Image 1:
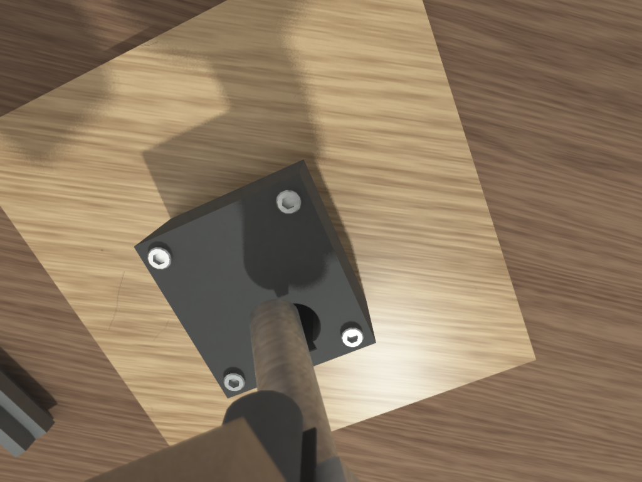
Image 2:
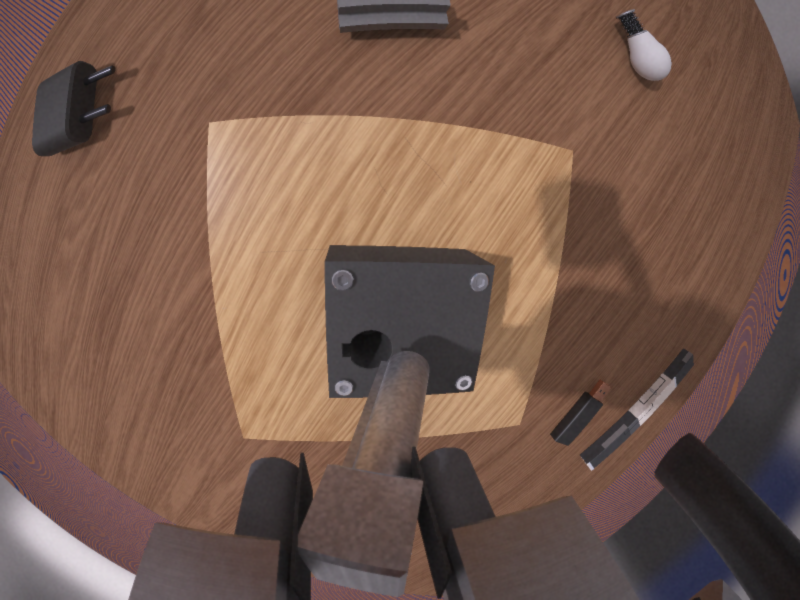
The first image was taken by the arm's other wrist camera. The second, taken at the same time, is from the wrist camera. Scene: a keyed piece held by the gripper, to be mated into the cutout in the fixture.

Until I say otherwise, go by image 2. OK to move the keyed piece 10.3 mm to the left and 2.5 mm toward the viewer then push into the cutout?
Not yet. Swing the keyed piece's back end 19° to the right, pivoting on its tip. Turn it 2° clockwise, as seen from its back end. Then make that move, and slide it straight in.

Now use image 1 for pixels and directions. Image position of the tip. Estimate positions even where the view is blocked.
(274, 318)

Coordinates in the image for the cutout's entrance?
(295, 326)

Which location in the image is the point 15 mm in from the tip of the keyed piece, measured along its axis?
(283, 363)

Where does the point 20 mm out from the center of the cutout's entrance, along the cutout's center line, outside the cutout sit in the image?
(290, 368)

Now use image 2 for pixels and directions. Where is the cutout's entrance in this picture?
(370, 350)

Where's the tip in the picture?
(408, 368)

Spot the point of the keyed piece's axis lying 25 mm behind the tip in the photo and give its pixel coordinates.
(393, 428)

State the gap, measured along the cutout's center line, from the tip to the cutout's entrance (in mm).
12.5

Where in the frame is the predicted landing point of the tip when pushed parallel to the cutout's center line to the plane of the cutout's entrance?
(402, 349)

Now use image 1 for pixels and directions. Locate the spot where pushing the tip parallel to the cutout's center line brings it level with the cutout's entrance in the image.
(278, 296)
